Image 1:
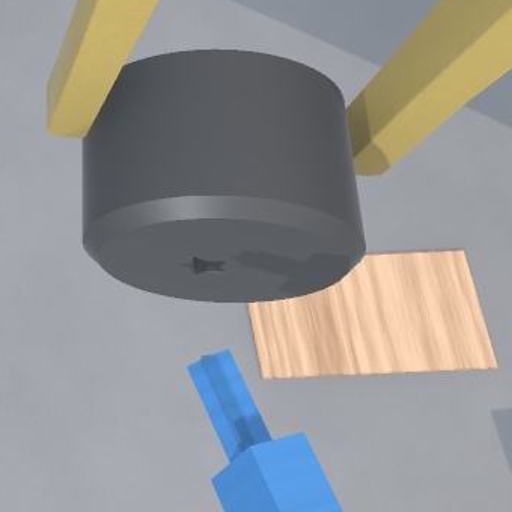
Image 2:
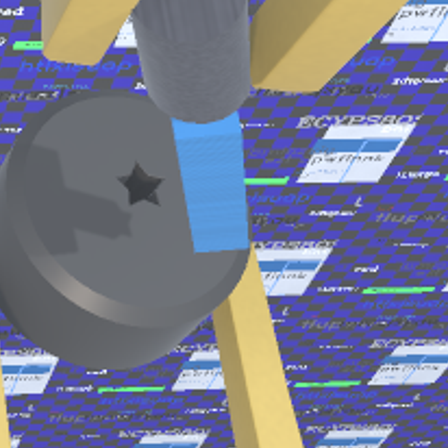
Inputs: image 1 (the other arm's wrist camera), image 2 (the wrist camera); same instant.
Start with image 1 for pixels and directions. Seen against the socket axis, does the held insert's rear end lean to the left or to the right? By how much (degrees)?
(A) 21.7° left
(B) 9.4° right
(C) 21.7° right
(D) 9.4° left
C
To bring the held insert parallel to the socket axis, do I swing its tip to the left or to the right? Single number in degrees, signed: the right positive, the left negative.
21.7
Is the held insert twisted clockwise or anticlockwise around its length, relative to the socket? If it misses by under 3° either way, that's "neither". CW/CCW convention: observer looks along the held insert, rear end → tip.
neither
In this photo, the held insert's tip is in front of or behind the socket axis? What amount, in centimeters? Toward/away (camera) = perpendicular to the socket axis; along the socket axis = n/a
In front, 0.78 cm
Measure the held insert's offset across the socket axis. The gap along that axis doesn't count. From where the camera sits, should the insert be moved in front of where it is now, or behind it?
behind
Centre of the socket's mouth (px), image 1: (203, 266)
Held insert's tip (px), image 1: (209, 358)
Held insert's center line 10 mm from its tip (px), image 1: (267, 482)
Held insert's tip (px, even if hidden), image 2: (214, 218)
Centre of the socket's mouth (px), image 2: (141, 185)
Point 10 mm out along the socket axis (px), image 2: (171, 146)
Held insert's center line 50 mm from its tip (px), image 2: (190, 25)
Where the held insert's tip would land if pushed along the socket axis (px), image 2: (178, 257)
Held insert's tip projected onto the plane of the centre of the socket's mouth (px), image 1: (202, 236)
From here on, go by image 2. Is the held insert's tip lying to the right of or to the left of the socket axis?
Right
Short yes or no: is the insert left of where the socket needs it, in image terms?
No
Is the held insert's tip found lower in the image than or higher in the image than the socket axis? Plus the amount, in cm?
Lower, 0.74 cm
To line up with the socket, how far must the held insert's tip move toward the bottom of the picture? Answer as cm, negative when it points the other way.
-0.74
